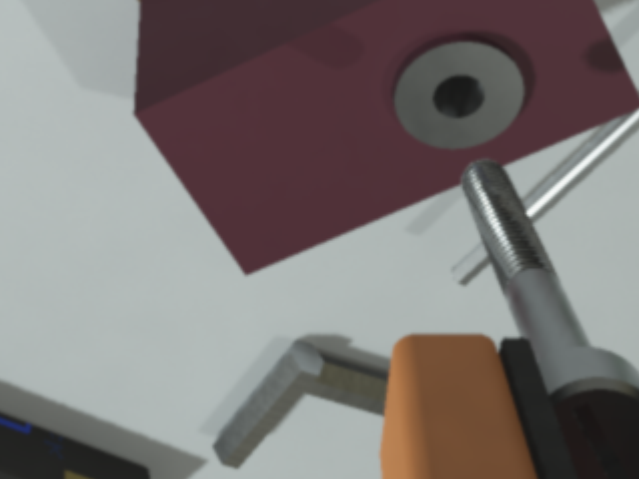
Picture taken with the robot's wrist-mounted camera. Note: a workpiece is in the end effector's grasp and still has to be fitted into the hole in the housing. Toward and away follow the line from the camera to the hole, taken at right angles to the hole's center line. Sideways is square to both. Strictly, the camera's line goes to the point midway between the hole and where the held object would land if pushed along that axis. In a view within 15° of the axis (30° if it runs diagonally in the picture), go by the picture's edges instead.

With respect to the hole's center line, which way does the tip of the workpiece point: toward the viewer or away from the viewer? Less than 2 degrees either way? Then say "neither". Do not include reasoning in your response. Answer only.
away

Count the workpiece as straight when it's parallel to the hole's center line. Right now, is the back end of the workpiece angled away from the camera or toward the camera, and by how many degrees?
Toward the camera, 14 degrees

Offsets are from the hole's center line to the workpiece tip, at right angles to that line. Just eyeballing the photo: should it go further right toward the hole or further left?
It should go further right.

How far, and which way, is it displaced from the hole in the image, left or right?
0.8 mm left
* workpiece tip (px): (484, 180)
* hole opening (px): (459, 96)
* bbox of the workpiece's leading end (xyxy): [460, 158, 508, 202]
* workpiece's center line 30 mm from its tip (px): (572, 381)
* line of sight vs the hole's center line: 39 degrees
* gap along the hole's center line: 13.7 mm
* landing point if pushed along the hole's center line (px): (451, 97)
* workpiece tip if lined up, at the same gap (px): (492, 180)
